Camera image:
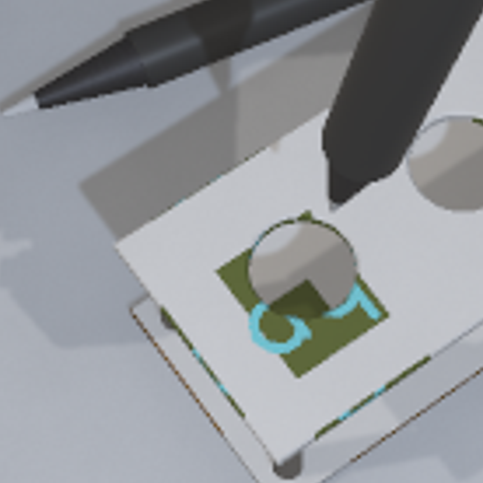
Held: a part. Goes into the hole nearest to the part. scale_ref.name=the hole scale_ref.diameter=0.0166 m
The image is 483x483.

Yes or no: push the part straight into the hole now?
No. Swing the part's tail end 8° left and 3° to the far side, pivoting on its leading end. Shift the part 4.1 mm left and 2.8 mm to the far side. Then guide it straight in.
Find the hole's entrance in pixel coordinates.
(302,266)
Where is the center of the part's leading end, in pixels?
(332,208)
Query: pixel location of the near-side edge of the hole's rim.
(301,316)
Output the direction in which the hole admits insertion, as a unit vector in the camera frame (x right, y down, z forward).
[-0.11, 0.31, 0.94]
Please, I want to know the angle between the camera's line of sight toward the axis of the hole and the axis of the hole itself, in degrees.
21°
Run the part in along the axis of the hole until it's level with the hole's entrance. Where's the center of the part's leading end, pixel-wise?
(329,283)
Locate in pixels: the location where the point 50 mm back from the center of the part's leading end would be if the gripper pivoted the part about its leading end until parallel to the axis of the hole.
(339,37)
